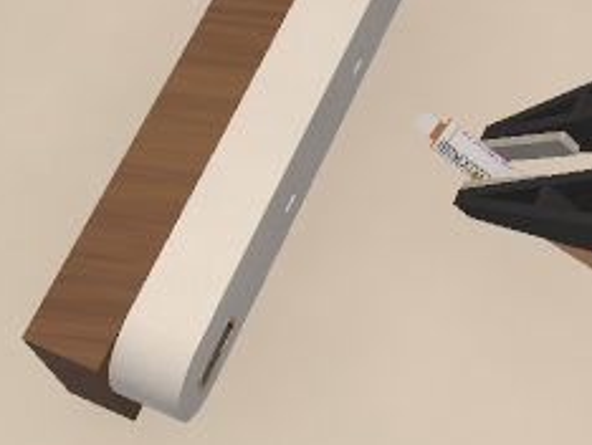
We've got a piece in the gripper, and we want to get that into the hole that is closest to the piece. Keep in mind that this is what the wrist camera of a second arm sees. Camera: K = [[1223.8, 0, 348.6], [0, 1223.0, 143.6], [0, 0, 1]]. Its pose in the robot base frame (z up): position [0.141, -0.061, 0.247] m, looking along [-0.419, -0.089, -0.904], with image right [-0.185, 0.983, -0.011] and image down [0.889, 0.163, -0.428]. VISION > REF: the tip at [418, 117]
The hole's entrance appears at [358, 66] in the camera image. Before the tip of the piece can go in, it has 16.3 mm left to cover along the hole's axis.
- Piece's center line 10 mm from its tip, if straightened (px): [464, 134]
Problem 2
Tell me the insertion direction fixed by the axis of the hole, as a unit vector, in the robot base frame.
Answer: [-0.22, -0.98, 0.00]
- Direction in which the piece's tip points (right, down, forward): [-0.76, -0.59, 0.25]
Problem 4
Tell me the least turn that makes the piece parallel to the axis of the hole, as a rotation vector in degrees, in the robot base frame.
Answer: [2, 0, 17]
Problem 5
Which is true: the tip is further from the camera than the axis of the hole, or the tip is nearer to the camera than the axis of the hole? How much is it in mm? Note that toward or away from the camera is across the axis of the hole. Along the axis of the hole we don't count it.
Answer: Unclear from this view: somewhere between 8 mm nearer and 4 mm further. I'd look again from closer, or from another side.
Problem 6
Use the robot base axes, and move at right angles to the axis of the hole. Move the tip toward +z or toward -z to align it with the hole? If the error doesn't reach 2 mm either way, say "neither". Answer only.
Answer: neither
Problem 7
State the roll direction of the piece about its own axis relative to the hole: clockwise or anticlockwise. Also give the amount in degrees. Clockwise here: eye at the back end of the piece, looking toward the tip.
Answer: Can't tell exactly from this view: probably between 9° clockwise and 53° anticlockwise. A closer look or another angle would help.
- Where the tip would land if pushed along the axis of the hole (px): [345, 89]
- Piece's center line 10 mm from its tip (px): [457, 146]
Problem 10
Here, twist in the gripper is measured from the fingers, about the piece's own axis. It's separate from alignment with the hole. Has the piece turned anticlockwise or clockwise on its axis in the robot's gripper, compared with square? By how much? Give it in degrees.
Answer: Unclear from this view: probably between 5° anticlockwise and 66° anticlockwise. I'd look again from closer, or from another side.
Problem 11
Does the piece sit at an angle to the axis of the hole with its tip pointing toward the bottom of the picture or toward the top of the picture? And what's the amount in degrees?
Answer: 16° up
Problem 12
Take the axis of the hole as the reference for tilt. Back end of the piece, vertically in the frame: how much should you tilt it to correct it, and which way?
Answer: 16°, up
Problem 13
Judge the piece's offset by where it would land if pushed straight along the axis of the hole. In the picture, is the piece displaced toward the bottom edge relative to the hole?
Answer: Yes
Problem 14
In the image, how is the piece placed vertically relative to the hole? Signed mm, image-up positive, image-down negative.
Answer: -5 mm
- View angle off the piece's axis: 77°
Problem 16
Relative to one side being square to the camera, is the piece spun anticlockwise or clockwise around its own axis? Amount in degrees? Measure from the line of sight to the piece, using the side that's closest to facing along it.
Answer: Hard to tell from this view: probably between 16° clockwise and 45° anticlockwise. I'd look again from closer, or from another side.
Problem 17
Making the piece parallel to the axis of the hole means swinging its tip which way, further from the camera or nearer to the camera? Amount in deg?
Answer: Unclear from this view: somewhere between 17° nearer and 15° further. I'd look again from closer, or from another side.
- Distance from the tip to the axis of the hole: 7 mm
